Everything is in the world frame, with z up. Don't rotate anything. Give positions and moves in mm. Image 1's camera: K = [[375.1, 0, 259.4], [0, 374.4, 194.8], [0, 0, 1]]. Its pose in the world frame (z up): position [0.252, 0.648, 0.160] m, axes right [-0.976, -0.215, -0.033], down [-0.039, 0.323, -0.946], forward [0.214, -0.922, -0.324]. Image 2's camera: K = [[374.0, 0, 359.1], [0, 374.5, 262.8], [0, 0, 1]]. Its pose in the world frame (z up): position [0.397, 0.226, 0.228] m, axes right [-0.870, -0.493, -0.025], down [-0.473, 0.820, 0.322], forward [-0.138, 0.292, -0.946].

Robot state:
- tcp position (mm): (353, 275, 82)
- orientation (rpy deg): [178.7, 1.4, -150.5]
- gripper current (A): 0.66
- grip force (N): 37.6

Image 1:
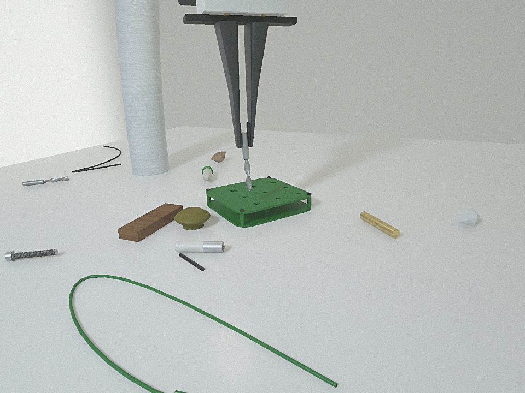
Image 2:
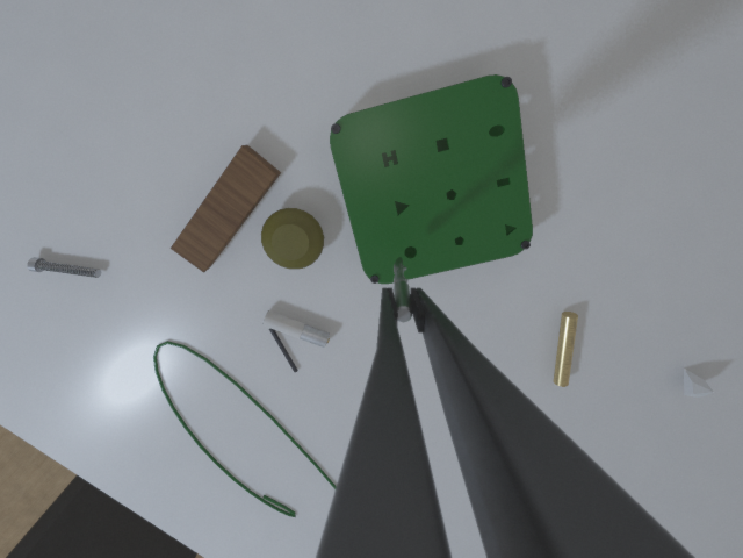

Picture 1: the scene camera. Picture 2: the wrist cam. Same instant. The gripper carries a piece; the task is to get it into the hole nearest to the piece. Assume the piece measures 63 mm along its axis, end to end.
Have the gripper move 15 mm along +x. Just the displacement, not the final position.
(15, 0, 0)
